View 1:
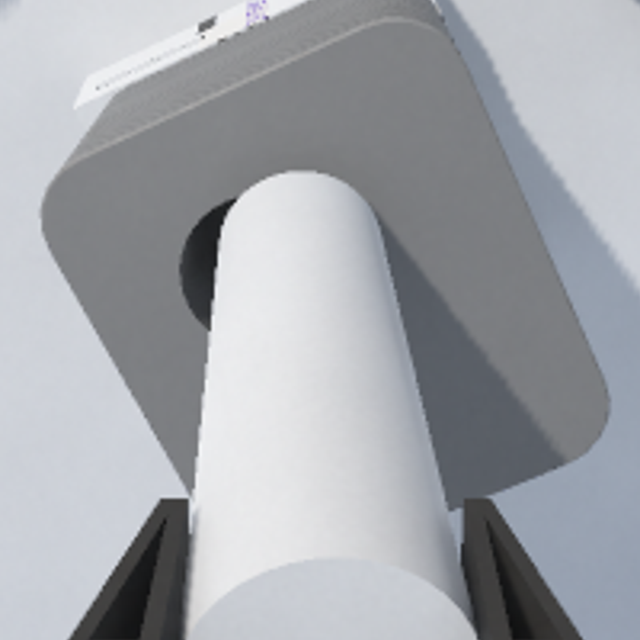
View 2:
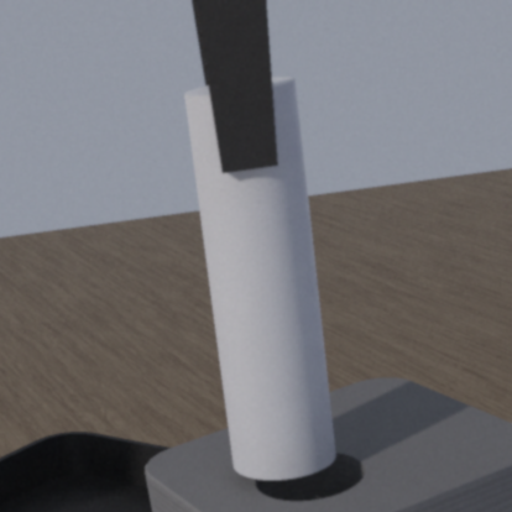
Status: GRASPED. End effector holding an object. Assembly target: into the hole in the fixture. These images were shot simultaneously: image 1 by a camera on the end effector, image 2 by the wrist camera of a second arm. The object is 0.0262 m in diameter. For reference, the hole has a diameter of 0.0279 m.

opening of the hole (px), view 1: [264, 273]
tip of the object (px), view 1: [300, 248]
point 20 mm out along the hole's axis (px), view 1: [257, 325]
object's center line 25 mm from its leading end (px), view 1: [305, 317]
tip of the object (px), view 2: [284, 459]
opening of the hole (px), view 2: [309, 475]
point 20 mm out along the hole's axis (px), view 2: [299, 402]
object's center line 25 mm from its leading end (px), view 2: [273, 366]
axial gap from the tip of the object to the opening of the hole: 2.8 mm
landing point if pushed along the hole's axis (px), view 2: [285, 469]
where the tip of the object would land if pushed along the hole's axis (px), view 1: [301, 242]
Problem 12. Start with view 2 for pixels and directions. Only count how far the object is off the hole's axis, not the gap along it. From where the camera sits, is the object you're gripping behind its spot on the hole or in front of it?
Behind
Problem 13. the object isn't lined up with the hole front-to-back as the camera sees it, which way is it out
back, away from the camera
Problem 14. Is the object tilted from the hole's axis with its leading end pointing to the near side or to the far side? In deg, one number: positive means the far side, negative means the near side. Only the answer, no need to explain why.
-3
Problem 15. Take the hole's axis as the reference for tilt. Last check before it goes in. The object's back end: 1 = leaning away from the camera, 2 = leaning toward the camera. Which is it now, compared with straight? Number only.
1
